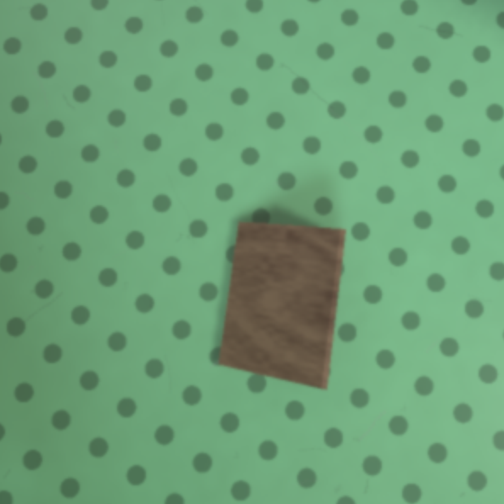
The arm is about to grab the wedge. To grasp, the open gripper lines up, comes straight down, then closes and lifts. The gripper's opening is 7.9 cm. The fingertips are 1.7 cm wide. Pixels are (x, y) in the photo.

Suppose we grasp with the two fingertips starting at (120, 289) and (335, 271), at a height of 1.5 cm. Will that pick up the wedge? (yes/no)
no
